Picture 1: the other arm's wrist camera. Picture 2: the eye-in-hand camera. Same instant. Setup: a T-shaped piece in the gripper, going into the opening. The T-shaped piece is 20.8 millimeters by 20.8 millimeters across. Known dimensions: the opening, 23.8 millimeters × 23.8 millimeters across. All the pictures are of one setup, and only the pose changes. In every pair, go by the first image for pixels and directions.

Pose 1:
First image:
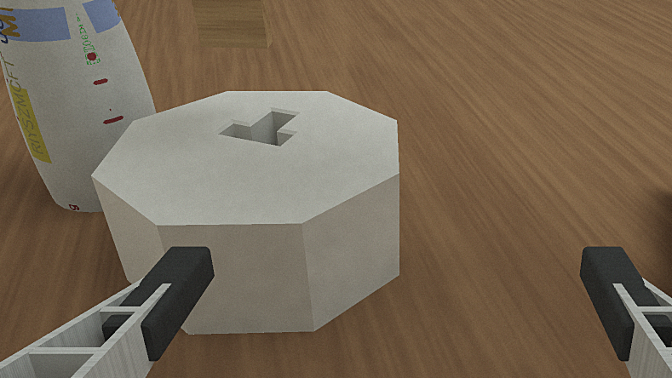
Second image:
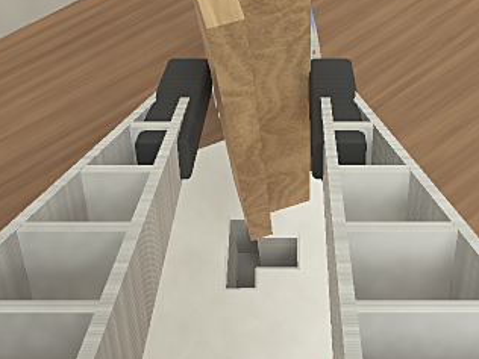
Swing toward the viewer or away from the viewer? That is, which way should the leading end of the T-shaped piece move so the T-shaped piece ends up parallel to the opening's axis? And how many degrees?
0°
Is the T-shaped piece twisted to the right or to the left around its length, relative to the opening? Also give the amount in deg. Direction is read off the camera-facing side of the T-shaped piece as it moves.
right, 18°
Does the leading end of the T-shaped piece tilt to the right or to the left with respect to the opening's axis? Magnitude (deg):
right, 1°
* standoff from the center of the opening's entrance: 27.5 mm

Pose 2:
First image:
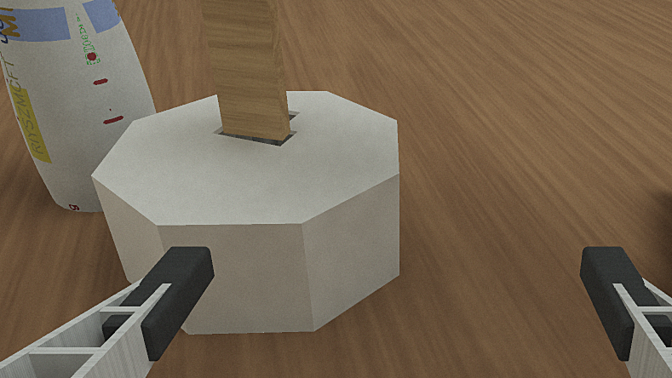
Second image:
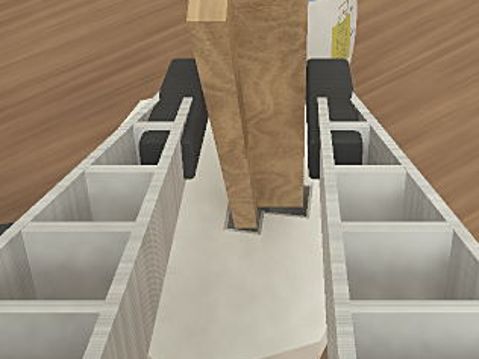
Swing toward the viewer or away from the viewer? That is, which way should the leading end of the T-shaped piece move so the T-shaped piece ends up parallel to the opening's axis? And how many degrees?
0°
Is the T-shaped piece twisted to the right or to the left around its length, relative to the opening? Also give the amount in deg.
right, 7°
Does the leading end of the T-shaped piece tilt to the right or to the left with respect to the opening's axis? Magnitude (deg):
left, 1°
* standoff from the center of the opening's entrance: 0.3 mm

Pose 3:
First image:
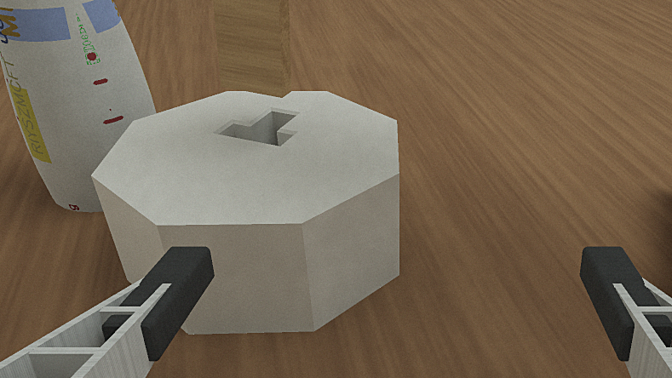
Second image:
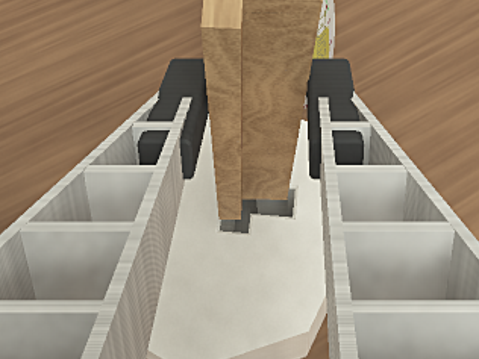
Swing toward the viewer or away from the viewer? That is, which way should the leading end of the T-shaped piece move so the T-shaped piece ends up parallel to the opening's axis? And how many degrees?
away, 2°
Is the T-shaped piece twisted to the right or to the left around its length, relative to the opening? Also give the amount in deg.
right, 5°
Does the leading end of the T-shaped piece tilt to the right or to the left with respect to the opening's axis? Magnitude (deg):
left, 5°
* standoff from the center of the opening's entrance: 15.4 mm
